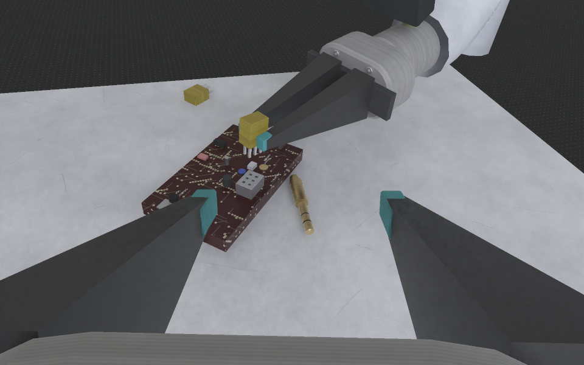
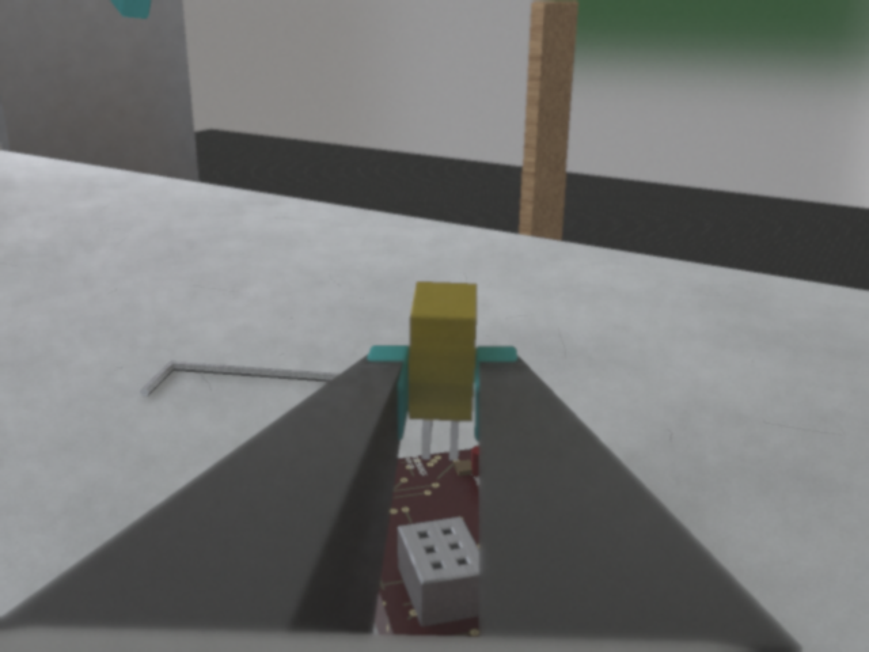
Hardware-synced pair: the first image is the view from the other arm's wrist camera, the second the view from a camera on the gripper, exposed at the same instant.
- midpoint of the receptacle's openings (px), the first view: [250, 179]
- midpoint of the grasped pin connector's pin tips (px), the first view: [252, 153]
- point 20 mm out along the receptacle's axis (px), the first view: [250, 158]
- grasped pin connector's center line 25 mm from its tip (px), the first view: [254, 122]
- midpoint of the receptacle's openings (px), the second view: [442, 547]
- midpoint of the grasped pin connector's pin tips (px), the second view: [440, 442]
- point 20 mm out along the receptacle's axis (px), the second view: [444, 459]
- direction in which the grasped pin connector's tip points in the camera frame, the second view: [-0.02, 0.91, 0.41]
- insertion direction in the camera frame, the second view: [-0.01, 0.93, 0.37]
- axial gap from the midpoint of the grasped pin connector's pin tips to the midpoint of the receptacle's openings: 0.0244 m
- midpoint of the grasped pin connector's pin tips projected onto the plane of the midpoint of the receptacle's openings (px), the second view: [438, 550]
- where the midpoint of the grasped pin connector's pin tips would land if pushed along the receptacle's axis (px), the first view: [252, 179]
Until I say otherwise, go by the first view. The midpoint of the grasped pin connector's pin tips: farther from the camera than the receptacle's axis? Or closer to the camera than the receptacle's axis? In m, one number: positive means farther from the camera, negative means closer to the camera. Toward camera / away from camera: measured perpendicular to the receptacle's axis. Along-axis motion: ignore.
0.0002
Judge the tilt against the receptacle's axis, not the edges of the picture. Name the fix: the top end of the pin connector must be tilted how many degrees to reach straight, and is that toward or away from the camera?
2.3 degrees toward the camera
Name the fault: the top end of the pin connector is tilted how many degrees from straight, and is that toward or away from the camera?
2.3 degrees away from the camera
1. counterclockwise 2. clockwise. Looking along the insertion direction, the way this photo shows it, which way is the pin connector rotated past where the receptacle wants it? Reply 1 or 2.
2
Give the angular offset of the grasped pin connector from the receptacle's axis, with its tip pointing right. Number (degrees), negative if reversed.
-1.6
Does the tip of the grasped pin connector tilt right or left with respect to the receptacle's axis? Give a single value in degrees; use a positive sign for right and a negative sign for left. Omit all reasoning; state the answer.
-1.6
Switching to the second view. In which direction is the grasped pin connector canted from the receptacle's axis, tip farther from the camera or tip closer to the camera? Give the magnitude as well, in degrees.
farther, 2.7°
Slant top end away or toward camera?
away
